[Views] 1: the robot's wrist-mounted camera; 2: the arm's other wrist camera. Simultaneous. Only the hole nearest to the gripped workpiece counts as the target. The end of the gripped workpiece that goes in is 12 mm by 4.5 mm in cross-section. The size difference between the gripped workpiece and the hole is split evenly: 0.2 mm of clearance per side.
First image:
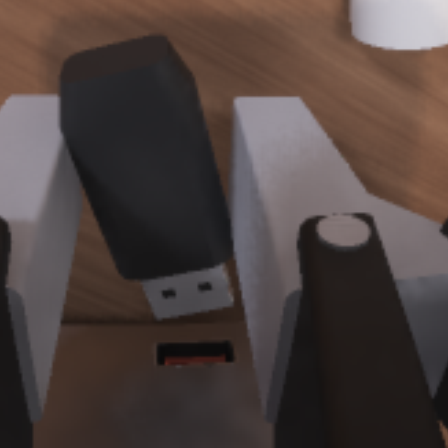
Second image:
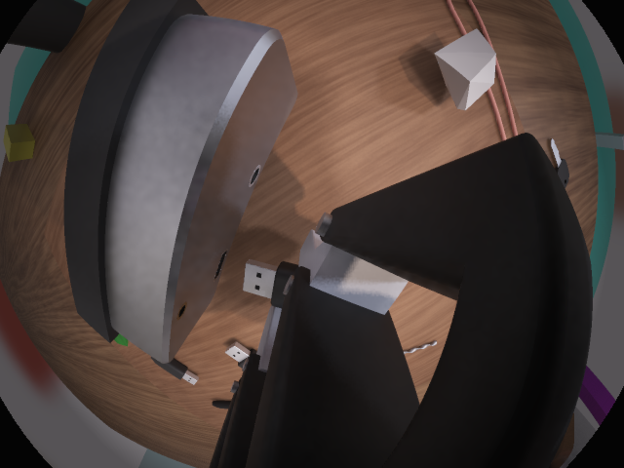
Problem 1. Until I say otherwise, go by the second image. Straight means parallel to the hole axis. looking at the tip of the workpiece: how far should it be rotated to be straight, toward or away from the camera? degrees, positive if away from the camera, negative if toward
-13°
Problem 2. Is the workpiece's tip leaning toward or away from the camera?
It's leaning away from the camera.
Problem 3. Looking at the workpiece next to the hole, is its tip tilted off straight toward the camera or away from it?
Its tip is tilted off away from the camera.
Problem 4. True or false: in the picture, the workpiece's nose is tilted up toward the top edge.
False
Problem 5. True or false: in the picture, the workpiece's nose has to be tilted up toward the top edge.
True
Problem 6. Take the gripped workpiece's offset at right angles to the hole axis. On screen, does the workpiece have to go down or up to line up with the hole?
Down
